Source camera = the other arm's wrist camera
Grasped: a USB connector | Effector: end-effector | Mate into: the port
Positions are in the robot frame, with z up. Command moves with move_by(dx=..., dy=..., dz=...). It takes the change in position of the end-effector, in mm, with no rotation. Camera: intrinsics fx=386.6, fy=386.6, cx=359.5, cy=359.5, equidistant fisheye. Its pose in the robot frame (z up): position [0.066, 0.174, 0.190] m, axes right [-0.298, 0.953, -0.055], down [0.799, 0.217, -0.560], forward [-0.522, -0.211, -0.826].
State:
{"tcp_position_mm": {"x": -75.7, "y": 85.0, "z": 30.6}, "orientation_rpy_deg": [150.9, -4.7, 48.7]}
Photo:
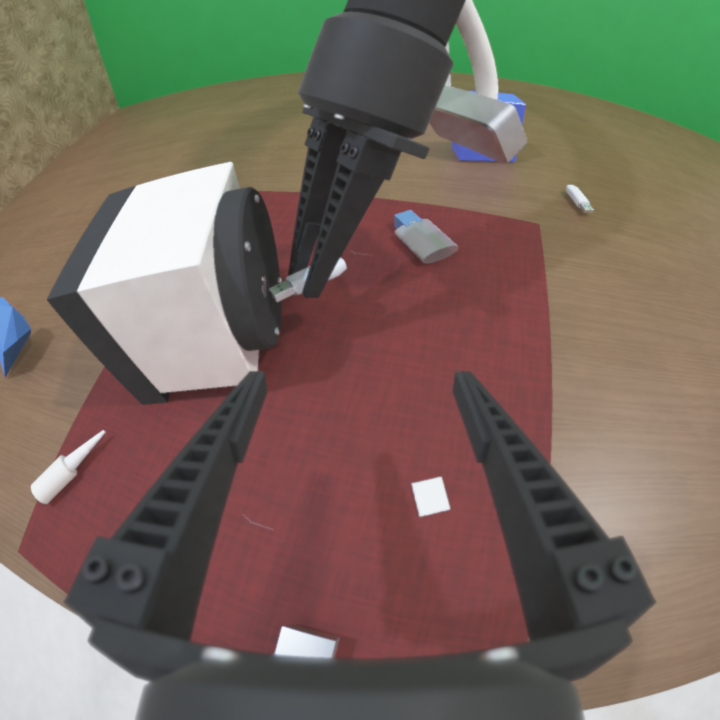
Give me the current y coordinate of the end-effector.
85.0 mm
